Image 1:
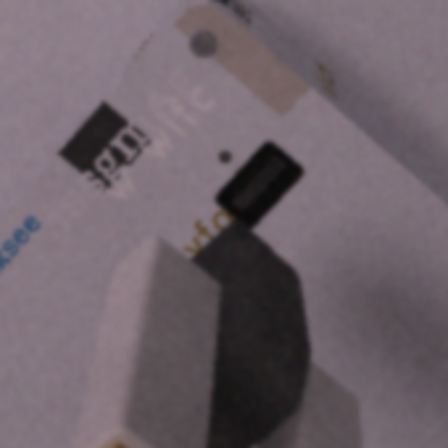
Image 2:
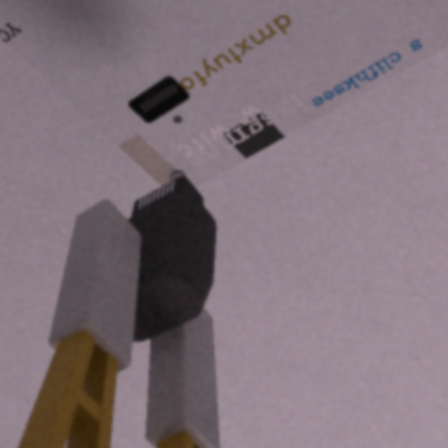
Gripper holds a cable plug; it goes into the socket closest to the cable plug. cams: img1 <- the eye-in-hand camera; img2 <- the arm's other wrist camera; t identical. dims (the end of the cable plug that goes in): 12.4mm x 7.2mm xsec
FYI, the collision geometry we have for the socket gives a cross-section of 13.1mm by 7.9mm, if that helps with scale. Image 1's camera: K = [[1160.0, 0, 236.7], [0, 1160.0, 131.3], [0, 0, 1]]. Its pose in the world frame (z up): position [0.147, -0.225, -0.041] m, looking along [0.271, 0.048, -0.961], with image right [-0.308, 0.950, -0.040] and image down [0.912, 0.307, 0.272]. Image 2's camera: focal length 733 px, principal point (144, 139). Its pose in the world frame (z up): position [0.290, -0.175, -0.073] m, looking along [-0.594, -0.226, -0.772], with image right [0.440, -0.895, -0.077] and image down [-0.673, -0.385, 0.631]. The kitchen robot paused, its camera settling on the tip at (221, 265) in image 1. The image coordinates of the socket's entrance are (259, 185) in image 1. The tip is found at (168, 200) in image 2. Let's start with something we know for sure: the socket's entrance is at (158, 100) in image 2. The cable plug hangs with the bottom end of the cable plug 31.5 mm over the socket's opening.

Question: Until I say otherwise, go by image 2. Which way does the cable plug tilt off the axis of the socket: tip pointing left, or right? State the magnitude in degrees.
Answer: Right, 3.0°
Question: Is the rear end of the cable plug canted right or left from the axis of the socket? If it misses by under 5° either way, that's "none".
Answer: none
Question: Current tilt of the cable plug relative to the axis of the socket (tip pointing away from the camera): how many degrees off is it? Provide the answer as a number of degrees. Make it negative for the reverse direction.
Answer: 8.2
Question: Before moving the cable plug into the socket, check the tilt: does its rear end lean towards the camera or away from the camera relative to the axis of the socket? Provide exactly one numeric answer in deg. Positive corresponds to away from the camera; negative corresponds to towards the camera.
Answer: -8.2
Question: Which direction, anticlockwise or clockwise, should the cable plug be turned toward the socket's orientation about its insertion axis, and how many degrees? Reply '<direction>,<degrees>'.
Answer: anticlockwise,3.4
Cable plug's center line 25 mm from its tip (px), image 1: (224, 388)
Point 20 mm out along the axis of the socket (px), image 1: (255, 233)
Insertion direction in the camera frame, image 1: [0.04, -0.27, 0.96]
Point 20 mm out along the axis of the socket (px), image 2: (152, 158)
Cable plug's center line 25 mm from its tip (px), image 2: (154, 290)
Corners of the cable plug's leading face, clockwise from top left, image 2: (131, 201), (184, 173), (206, 199), (153, 227)
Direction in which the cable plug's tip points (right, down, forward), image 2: [0.12, -0.51, 0.85]
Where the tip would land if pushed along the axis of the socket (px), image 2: (176, 103)
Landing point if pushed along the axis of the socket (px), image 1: (232, 184)
